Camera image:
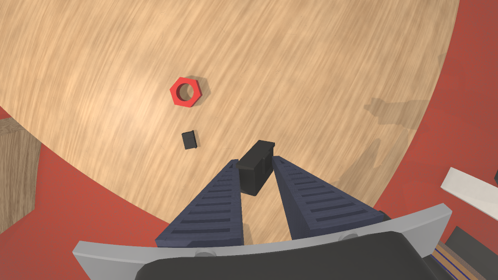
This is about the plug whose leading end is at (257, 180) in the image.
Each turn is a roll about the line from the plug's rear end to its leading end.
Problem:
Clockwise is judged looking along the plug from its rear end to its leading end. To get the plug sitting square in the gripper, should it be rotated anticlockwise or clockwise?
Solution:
Anticlockwise
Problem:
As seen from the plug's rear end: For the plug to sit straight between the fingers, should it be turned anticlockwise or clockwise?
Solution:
Anticlockwise
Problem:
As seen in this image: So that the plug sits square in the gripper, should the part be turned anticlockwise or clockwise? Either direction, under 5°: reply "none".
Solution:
Anticlockwise
